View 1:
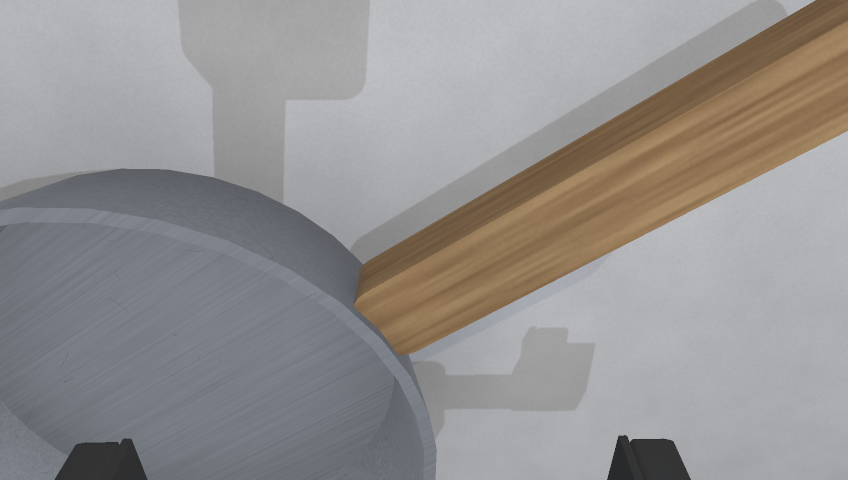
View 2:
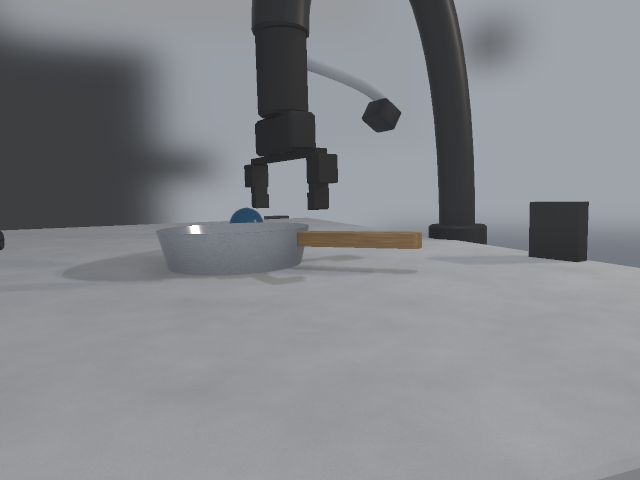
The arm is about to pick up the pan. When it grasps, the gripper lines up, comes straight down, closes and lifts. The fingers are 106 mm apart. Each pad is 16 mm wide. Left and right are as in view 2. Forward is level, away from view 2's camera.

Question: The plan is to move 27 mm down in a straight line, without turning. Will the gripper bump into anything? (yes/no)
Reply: no
